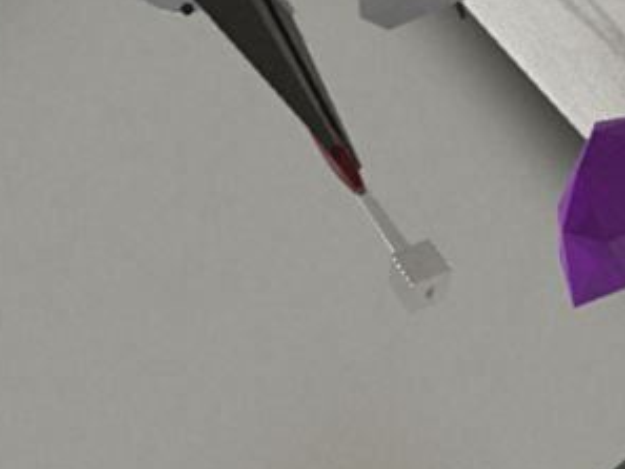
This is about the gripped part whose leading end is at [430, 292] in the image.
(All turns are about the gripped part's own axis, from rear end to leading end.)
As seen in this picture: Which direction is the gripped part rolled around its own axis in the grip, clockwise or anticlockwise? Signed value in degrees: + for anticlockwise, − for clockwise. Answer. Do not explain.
-31
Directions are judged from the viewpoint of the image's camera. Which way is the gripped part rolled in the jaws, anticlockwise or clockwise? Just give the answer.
clockwise
